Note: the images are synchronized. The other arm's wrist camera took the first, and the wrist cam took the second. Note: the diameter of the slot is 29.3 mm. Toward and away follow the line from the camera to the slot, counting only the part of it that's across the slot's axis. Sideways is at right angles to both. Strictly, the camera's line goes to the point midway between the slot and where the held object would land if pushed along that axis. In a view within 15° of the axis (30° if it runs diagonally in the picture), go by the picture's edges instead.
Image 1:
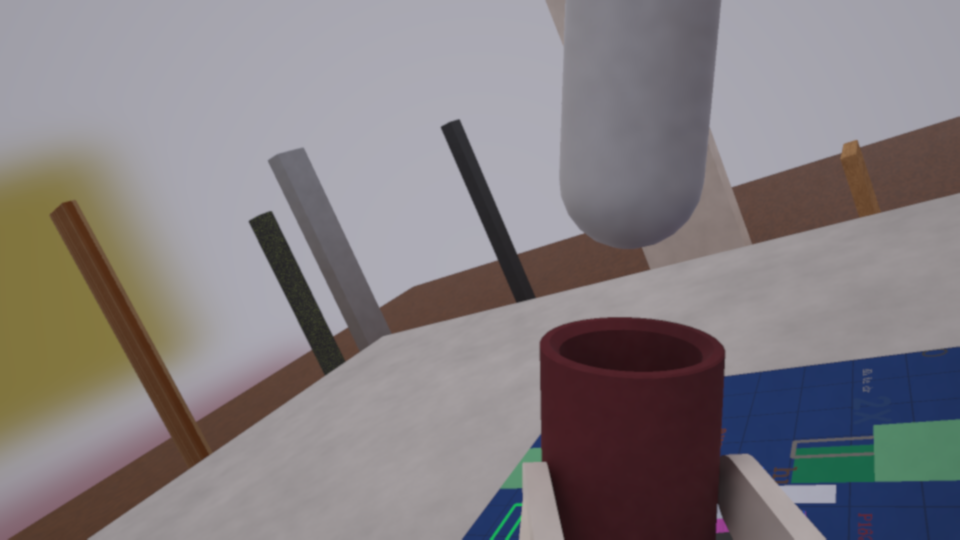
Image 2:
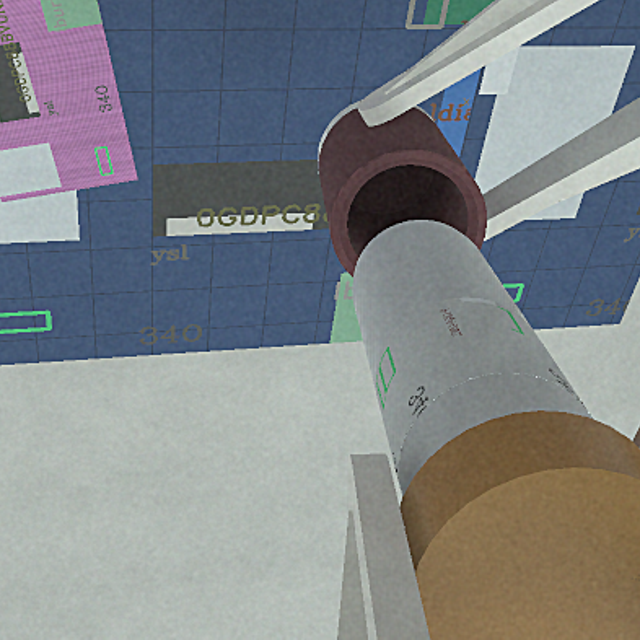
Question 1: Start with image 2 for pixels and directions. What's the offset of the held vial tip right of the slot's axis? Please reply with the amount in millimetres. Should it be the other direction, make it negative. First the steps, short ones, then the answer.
Tip at (410, 265), slot at (408, 225)
Gap along the axis ≈ 19.9 mm
Pushed straight in, it lands at (398, 232)
Its miss has a component of 12.4 px left
Scale that way ≈ 4.22 px/mm
Offset = 12.4 / 4.22 = 2.9 mm
Final answer: -2.9

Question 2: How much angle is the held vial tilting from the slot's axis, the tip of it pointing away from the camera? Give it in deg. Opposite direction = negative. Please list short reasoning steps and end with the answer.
If it were straight, the held vial would be seen about 25° from end-on
It's seen about 22° from end-on
Its tail end leans 25 - 22 = 3° toward the camera, so its tip points away from the camera
Final answer: 3
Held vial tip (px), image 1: (625, 246)
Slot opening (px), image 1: (629, 342)
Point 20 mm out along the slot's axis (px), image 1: (630, 248)
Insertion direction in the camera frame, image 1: [0.04, 0.98, 0.21]
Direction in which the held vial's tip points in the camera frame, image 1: [0.00, 0.97, 0.24]
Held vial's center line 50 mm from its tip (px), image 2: (456, 367)
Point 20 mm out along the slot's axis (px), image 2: (422, 258)
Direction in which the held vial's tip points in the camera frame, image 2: [-0.03, -0.28, 0.96]
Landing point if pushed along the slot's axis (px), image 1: (624, 337)

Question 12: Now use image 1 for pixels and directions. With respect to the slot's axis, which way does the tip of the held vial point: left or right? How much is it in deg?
Left, 3°

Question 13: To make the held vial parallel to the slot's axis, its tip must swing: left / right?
Right
